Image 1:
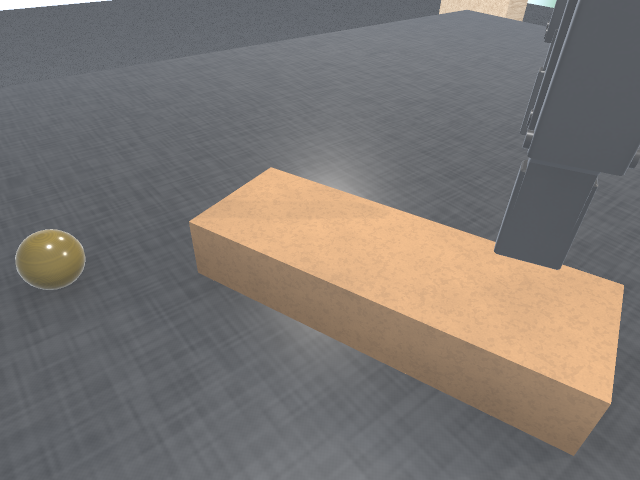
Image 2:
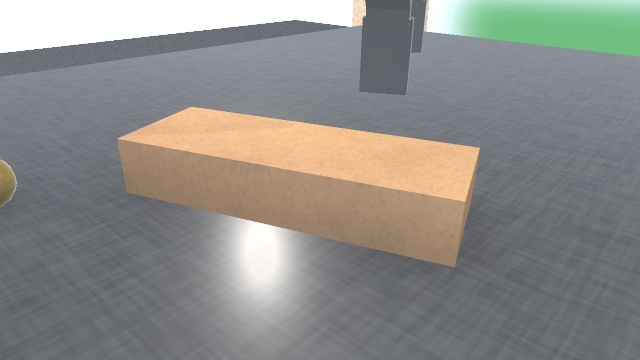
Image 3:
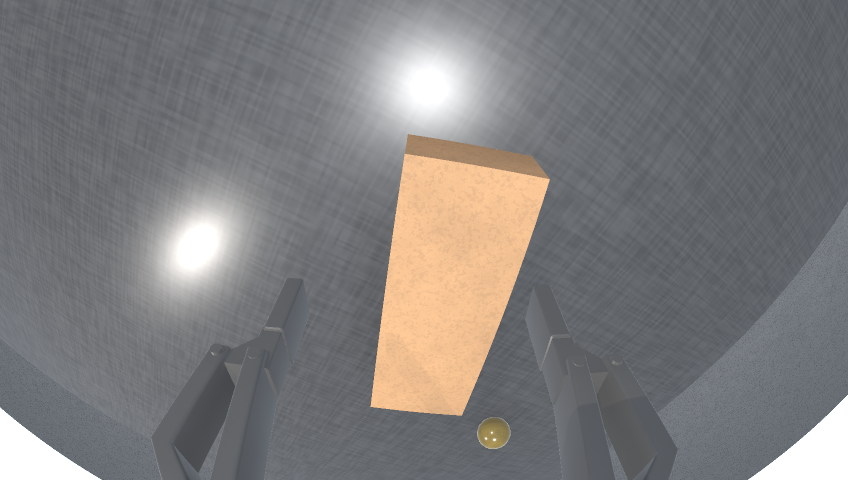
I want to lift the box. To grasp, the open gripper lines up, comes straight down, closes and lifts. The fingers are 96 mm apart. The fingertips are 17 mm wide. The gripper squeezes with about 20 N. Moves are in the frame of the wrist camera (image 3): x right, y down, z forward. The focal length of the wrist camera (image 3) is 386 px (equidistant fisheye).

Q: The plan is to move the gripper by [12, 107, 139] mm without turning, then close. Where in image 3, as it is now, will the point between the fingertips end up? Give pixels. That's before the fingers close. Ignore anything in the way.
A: [435, 400]

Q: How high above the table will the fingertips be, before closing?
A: 13 mm

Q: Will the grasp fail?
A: Yes.

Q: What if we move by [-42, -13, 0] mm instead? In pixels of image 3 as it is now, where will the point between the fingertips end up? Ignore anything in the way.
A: [320, 270]

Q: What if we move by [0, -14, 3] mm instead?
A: [417, 267]

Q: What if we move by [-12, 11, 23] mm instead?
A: [393, 315]

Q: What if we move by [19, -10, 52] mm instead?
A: [453, 267]

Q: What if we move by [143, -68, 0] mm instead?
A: [697, 158]

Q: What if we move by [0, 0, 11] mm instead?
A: [418, 297]

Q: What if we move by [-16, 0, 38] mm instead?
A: [388, 289]

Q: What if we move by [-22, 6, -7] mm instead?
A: [364, 318]
